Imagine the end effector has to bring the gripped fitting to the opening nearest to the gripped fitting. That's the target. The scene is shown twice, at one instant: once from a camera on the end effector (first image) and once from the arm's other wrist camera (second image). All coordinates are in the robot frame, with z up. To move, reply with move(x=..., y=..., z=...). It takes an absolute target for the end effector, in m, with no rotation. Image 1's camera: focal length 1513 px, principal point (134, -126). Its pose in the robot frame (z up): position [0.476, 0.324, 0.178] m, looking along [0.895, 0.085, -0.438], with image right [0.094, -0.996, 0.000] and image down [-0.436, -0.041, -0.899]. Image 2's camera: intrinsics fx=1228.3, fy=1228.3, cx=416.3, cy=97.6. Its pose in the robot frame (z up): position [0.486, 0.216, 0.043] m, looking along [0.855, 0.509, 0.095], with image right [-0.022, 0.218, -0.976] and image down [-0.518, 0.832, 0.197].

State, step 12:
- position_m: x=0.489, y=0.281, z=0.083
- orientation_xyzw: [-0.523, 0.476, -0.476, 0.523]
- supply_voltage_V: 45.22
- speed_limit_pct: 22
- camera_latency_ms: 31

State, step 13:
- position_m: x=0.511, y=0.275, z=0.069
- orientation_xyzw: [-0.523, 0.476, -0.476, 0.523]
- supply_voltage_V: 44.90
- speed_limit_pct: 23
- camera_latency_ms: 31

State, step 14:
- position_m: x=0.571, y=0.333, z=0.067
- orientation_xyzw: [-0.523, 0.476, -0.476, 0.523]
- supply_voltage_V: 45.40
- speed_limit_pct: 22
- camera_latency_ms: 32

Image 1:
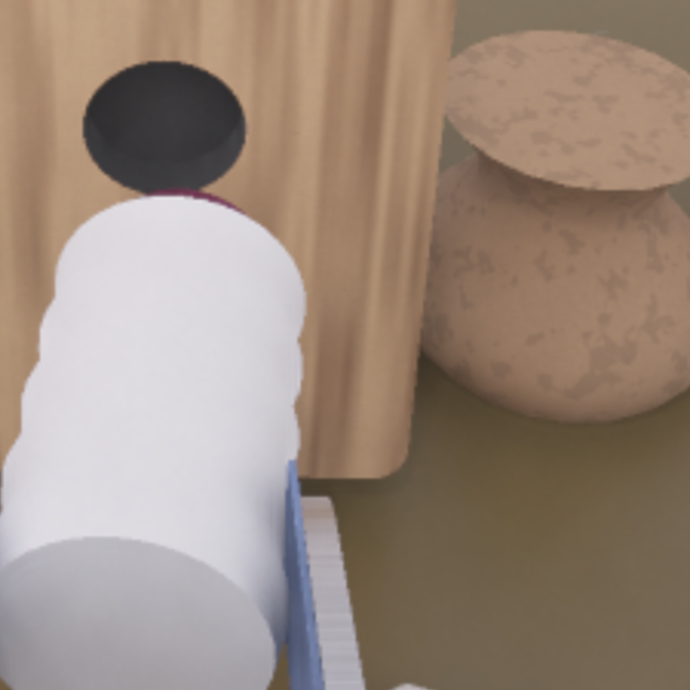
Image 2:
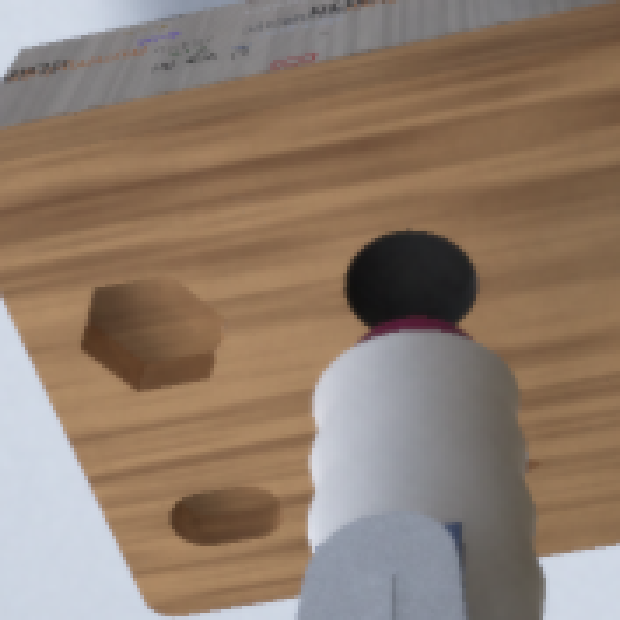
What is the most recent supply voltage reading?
45.40 V
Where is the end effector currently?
x=0.571, y=0.333, z=0.067
